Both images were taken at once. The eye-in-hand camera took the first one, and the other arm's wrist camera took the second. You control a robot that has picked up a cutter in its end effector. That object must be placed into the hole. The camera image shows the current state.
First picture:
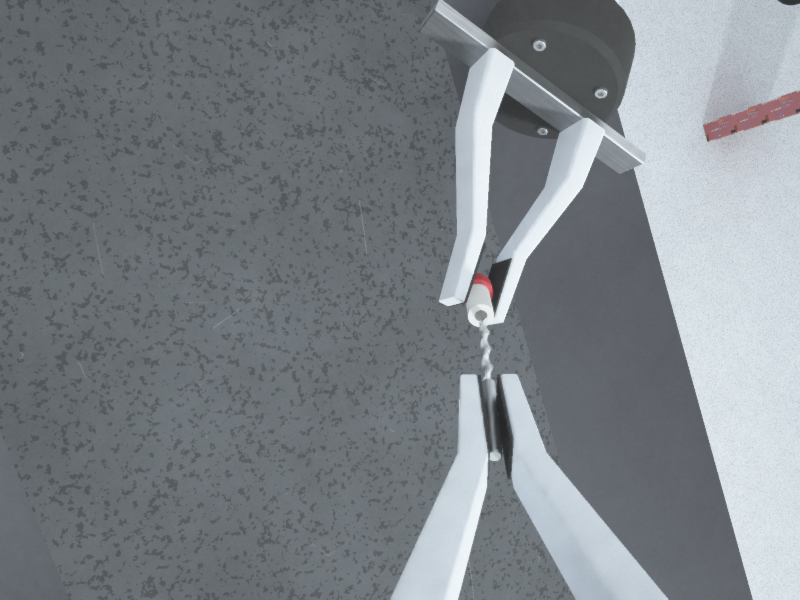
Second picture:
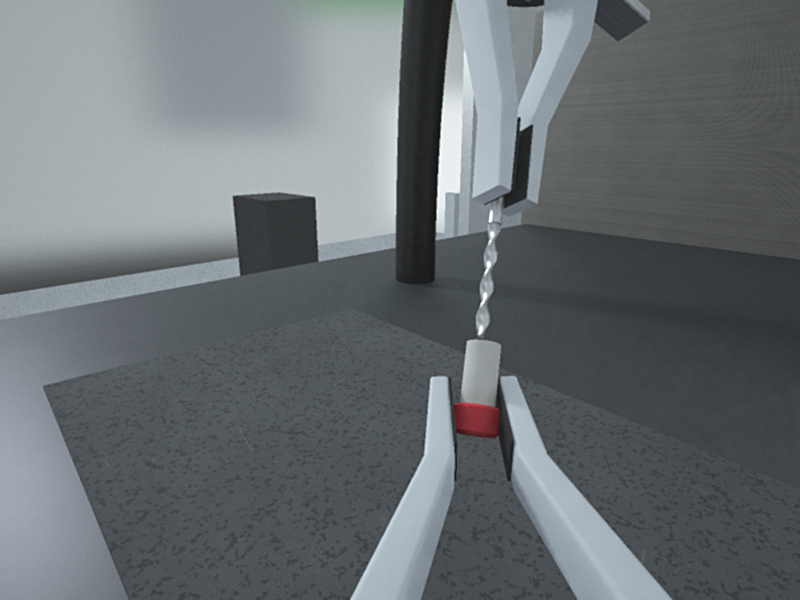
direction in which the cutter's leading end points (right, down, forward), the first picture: [0.10, -0.48, 0.87]
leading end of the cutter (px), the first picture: [483, 321]
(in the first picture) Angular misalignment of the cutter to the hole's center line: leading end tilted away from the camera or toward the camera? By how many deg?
toward, 1°
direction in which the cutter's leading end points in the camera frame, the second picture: [-0.17, 0.93, -0.33]
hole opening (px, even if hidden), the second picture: [483, 344]
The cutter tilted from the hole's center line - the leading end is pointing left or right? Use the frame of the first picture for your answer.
right
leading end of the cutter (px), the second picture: [480, 336]
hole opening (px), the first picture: [481, 315]
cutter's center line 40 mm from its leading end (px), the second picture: [496, 208]
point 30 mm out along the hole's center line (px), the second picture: [494, 241]
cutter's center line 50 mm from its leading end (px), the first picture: [491, 421]
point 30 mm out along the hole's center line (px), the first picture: [489, 364]
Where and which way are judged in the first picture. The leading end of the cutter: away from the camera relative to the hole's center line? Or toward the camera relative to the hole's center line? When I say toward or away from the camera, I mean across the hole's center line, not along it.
away
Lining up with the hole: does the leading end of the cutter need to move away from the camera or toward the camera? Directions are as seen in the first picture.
toward
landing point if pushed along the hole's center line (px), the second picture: [479, 343]
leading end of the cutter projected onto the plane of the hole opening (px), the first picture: [482, 318]
